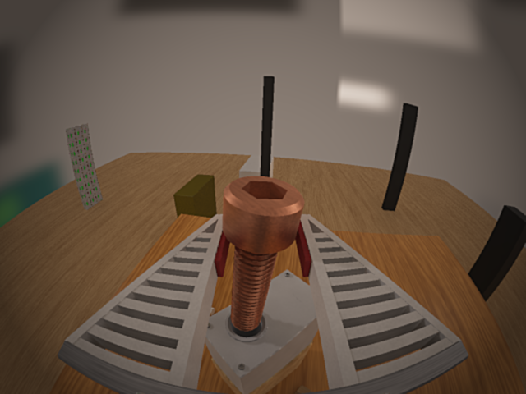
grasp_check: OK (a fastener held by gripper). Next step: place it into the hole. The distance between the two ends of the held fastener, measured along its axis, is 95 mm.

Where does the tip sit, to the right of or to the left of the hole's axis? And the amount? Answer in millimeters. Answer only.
Left, 0.5 mm

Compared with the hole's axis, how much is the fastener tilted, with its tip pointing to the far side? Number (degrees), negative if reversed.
1

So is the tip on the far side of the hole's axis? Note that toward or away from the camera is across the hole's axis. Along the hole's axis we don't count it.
Yes

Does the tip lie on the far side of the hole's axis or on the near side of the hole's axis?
Far side

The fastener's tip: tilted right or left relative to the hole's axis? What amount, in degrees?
Left, 5°
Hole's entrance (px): [246, 322]
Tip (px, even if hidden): [245, 319]
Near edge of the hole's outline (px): [247, 336]
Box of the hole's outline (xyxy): [230, 310, 262, 336]
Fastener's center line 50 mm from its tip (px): [252, 271]
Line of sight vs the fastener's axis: 29°
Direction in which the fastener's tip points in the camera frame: [-0.13, 0.89, 0.44]
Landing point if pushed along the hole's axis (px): [245, 321]
